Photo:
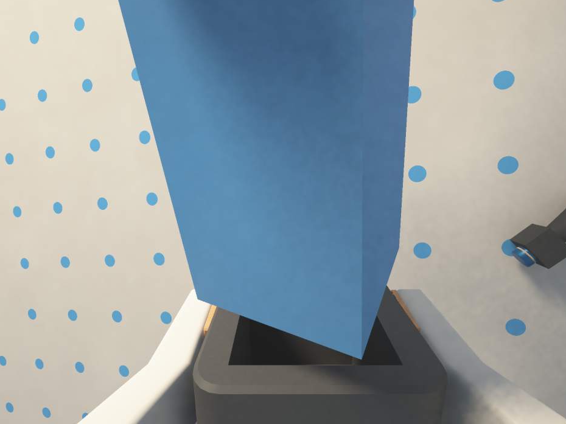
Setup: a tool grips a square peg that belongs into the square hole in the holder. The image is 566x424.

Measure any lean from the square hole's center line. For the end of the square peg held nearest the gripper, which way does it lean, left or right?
left

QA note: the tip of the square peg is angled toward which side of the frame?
Right

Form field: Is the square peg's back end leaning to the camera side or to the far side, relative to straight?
The back end leans 9° to the camera side.

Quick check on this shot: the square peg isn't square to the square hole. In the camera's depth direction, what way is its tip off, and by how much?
Away from the camera, 9°

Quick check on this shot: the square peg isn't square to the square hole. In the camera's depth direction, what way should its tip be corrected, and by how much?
Toward the camera, 9°

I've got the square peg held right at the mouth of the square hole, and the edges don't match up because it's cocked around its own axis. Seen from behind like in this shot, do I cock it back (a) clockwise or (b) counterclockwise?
b

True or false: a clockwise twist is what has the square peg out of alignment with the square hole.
True

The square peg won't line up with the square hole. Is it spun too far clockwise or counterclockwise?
It's spun 30° too far clockwise.

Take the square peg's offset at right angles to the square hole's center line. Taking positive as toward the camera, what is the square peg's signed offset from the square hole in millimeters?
+6.1 mm

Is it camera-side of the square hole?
Yes.
